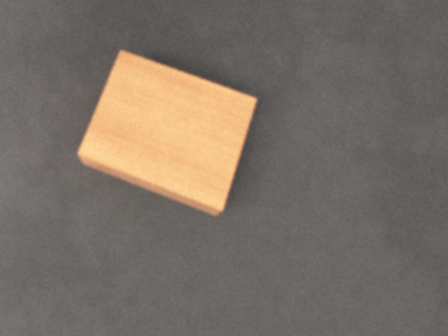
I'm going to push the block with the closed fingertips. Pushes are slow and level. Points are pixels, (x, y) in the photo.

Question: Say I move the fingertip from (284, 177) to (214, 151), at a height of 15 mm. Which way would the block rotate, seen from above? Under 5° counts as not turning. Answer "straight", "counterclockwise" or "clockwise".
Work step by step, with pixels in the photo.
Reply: In the photo, it goes mostly left.
The center of mass is at (167, 132).
The push's line passes through the center of mass.
Pushing left, through the center of mass, slides it with almost no turn.
Answer: straight
